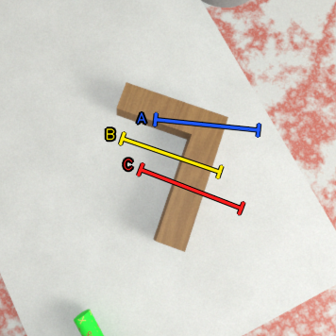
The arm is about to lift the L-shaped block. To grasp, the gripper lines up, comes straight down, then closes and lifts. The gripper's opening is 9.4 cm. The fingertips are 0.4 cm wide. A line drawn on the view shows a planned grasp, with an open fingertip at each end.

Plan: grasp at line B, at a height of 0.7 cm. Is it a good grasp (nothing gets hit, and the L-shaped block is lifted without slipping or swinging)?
Yes
